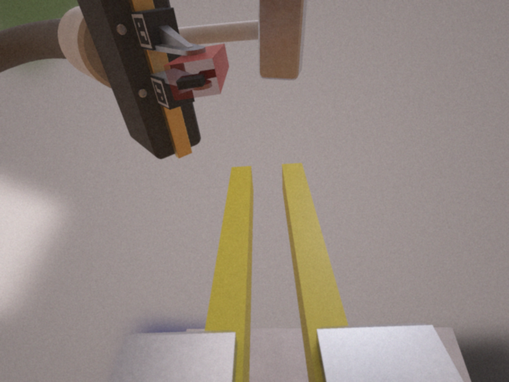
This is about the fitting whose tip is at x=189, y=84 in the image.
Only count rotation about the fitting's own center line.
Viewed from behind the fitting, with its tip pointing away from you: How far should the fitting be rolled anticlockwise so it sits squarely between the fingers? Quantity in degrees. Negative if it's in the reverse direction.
+3
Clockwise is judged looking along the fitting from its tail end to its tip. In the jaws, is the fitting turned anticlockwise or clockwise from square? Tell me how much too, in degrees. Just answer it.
clockwise, 3°
